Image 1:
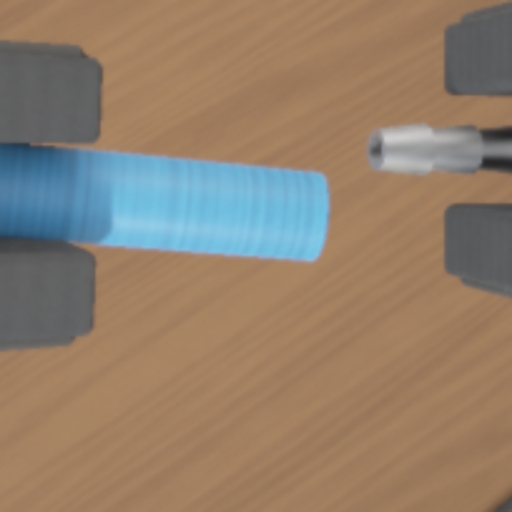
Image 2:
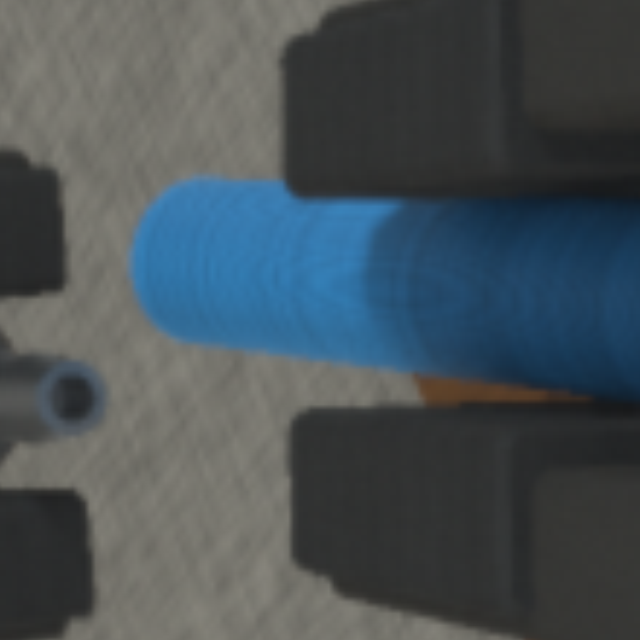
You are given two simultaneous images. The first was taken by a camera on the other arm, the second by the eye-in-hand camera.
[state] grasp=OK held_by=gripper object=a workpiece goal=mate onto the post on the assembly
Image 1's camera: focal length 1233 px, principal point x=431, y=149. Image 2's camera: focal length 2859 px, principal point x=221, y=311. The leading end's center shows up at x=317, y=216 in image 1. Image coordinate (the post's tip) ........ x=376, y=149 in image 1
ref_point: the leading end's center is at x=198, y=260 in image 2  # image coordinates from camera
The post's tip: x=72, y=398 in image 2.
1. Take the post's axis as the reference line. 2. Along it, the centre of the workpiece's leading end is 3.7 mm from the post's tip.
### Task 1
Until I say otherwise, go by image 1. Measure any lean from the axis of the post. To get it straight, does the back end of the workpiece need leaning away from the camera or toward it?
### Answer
Toward the camera
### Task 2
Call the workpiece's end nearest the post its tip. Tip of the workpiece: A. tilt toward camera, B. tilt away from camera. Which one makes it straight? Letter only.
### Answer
B
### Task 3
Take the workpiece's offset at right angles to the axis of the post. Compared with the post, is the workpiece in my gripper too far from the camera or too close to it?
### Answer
It's too far from the camera.
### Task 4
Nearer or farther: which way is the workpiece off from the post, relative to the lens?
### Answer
Farther
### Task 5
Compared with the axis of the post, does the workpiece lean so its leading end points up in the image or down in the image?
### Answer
down
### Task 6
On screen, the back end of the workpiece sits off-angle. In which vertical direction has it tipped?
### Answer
Up
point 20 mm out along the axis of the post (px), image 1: x=198, y=149
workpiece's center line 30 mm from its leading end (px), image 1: x=40, y=192
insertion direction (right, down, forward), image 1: [0.87, 0.00, 0.49]
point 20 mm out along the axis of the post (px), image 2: x=207, y=399
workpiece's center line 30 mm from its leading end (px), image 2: x=522, y=290
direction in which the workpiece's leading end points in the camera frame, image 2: [-0.56, -0.07, 0.83]
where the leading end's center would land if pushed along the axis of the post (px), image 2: x=174, y=263
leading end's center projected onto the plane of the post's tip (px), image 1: x=347, y=216
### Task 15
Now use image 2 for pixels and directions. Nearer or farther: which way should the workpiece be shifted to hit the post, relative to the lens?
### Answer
Nearer
